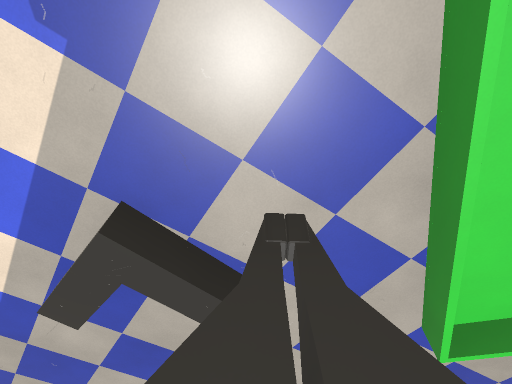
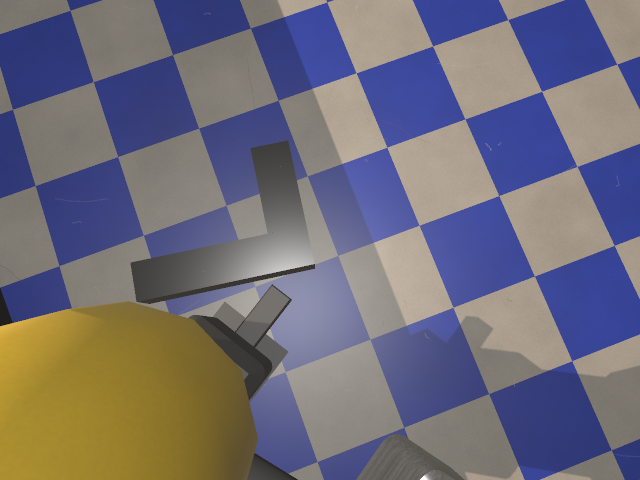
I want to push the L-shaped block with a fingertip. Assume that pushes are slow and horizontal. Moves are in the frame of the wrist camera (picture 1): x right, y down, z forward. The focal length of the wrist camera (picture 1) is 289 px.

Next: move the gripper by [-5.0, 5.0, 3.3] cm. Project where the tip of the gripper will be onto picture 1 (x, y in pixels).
[177, 314]

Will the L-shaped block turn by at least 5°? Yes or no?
Yes
